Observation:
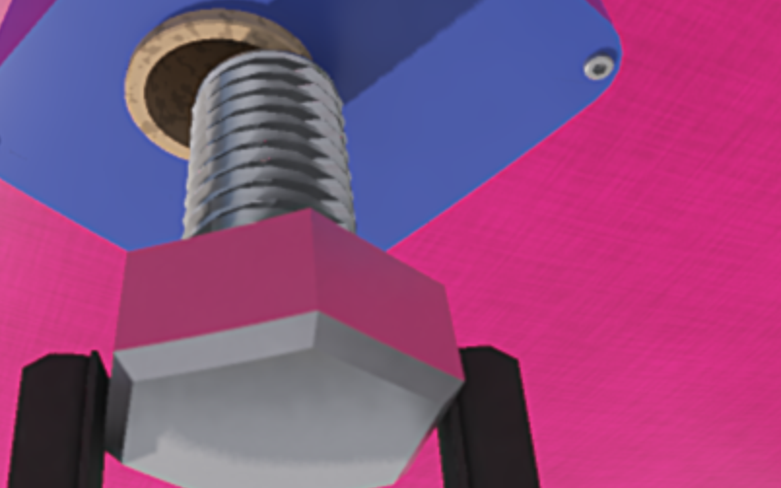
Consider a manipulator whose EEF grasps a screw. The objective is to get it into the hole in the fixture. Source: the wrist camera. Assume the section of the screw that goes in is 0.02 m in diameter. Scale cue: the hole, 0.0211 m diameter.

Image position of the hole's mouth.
(221, 100)
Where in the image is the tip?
(267, 105)
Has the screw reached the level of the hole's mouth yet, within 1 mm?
Yes
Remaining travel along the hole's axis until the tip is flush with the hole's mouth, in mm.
0.7 mm
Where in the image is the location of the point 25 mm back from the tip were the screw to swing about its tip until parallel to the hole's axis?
(263, 250)
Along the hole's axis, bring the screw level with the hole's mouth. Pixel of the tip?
(267, 101)
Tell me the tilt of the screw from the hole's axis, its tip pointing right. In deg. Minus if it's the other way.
-2
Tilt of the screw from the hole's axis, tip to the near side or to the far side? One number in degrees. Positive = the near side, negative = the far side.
-3
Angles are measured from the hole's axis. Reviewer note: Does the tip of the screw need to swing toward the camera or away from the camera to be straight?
The tip needs to swing 3° toward the camera.
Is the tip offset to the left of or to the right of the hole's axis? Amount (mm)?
6.3 mm right
